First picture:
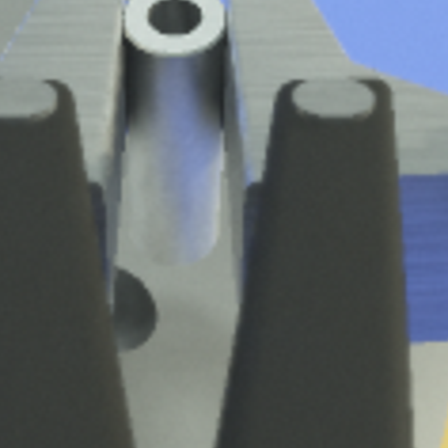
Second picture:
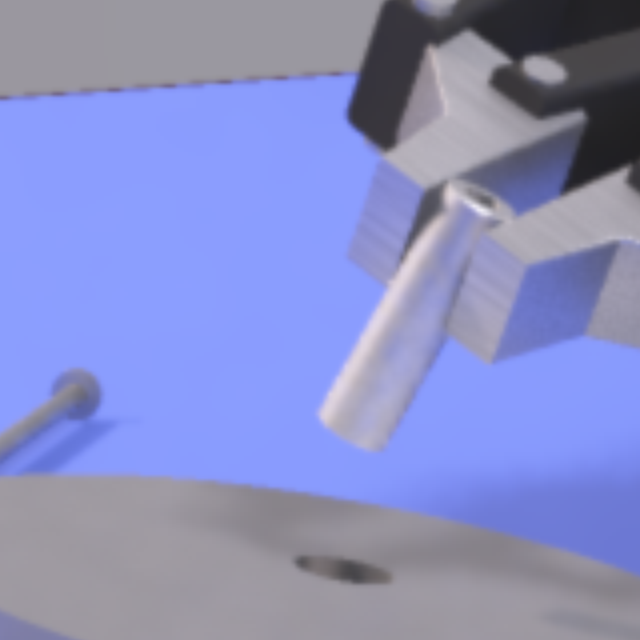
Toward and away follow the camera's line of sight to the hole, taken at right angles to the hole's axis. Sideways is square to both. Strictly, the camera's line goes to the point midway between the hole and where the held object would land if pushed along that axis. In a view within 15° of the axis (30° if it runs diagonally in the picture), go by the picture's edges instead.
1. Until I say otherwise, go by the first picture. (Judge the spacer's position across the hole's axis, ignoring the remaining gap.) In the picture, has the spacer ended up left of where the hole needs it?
No
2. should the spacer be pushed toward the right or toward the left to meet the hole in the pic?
toward the left
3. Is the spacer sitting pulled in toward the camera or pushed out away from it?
Pushed out away from the camera, 1 mm.
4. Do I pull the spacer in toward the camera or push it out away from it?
Pull it in toward the camera, 1 mm.
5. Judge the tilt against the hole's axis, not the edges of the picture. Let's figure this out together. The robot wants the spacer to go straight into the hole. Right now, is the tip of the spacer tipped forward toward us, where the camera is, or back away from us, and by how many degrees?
Back away from us, 11 degrees.
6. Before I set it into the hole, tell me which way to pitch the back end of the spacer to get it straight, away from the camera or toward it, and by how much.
Away from the camera by 11°
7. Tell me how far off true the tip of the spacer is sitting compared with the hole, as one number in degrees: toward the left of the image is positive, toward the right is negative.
-18°
